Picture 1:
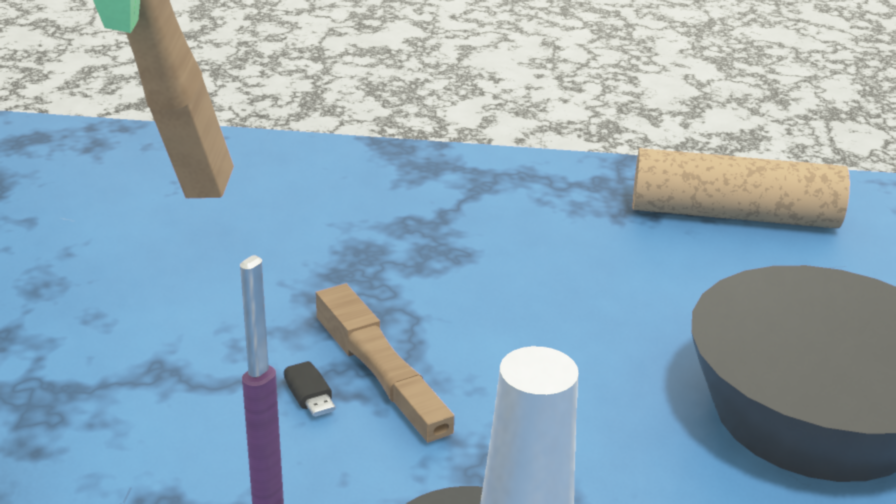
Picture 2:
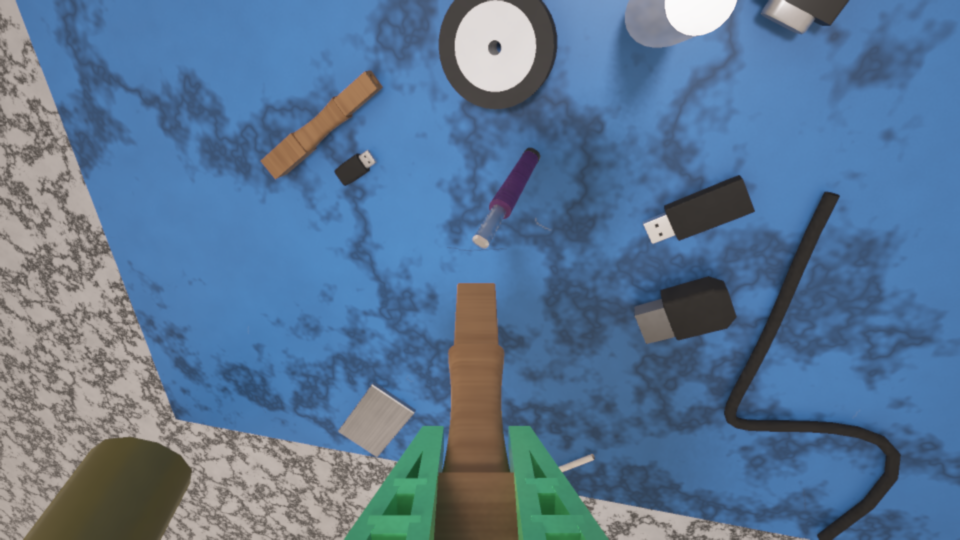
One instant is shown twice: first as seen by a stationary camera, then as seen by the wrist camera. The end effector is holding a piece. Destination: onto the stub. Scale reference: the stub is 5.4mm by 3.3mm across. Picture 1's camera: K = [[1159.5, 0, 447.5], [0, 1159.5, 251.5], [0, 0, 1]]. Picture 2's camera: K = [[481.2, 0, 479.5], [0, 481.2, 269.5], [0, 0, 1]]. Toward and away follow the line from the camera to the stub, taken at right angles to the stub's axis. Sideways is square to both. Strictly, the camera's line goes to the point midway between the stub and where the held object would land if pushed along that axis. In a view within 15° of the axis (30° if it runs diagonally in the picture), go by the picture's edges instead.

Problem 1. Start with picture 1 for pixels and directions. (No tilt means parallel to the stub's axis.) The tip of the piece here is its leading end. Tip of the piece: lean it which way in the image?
Left
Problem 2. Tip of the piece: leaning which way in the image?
Right
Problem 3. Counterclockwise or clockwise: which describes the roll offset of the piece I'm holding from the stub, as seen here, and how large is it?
Counterclockwise, 27°.
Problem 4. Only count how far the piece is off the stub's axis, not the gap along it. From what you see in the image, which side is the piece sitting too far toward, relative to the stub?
The left
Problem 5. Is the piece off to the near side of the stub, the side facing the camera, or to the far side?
near
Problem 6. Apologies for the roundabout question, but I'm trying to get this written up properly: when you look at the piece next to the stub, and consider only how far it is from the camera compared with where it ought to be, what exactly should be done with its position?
Move it farther from the camera
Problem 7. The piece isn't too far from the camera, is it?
No, it isn't.
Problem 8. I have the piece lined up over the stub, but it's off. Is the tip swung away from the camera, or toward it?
Away from the camera.
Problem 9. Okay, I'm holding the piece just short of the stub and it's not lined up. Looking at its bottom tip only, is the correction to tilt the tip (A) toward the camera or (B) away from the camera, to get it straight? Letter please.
A
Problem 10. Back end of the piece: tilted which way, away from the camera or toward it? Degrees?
Toward the camera, 11°
